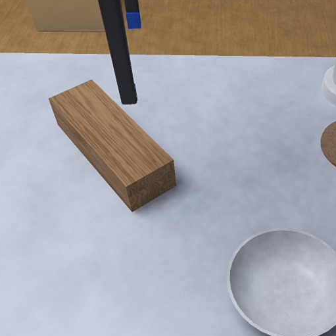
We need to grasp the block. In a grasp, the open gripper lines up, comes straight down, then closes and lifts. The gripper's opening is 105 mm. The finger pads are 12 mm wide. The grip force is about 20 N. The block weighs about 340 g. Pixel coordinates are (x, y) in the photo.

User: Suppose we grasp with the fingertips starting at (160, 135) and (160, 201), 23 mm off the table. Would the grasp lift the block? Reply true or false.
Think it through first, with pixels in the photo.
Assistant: Way in: clear.
The fingers overlap it by 24 mm from their tips.
They meet a corner or a slope.
That's too steep for friction to hold.
Answer: false
